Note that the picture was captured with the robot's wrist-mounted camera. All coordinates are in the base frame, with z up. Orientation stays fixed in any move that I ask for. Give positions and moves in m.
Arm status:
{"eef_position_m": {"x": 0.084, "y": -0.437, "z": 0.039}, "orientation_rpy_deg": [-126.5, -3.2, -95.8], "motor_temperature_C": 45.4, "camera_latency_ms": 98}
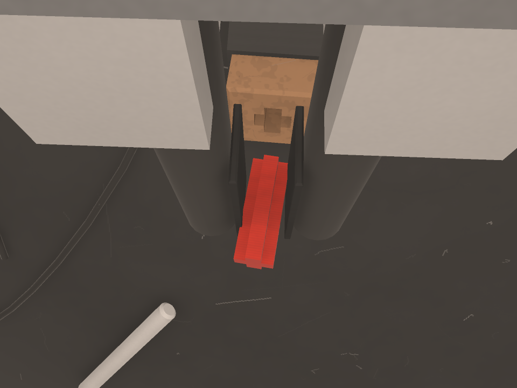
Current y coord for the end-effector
-0.437
